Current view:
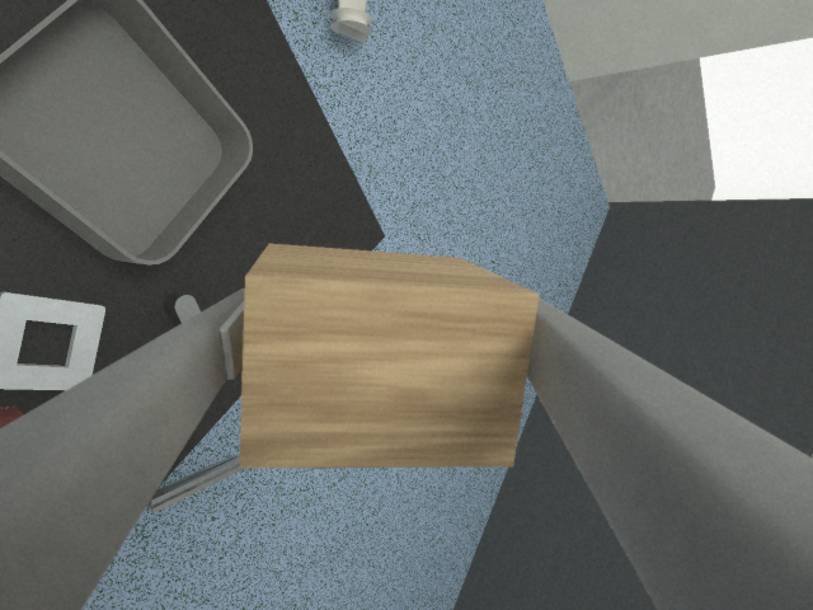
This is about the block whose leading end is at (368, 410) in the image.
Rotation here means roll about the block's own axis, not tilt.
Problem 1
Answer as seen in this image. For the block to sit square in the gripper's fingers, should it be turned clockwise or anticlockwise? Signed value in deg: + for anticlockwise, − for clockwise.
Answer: -9
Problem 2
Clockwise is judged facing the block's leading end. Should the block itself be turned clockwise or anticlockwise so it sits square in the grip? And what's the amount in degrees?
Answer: Anticlockwise, 9 deg
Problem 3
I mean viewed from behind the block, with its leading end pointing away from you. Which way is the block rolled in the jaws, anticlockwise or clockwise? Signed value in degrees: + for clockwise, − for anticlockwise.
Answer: -9
